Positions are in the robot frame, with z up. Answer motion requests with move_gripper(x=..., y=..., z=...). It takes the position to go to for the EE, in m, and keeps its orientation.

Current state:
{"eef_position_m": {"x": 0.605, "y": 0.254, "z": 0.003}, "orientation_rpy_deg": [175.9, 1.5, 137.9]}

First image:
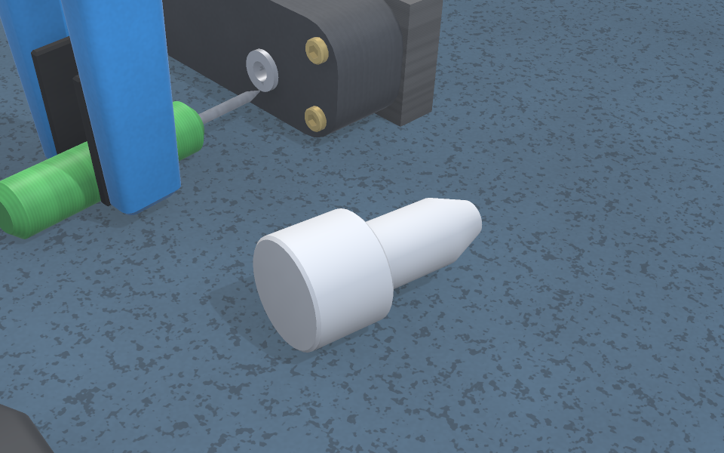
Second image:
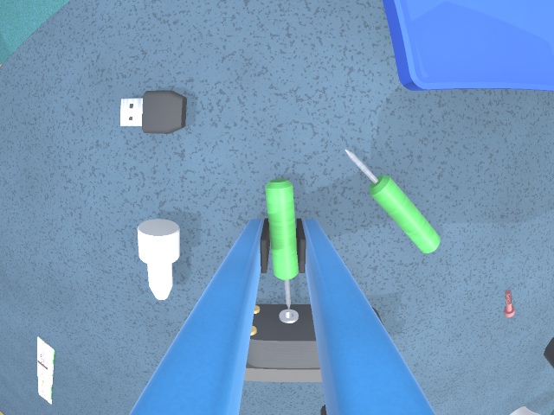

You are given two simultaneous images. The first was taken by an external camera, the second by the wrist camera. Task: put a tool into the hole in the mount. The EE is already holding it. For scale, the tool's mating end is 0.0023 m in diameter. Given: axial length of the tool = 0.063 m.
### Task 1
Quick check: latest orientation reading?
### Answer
[175.9, 1.5, 137.9]
